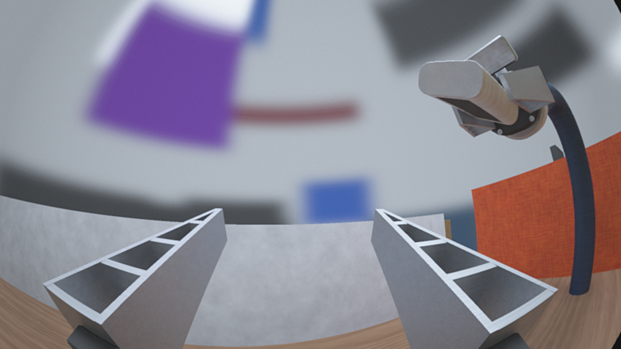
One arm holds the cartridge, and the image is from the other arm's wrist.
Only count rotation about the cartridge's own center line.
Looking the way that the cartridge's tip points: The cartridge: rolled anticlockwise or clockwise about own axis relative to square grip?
anticlockwise

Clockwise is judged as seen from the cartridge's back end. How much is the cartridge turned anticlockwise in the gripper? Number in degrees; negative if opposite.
30

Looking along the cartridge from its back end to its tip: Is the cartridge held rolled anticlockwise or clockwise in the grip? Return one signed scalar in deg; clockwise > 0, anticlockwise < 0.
-30
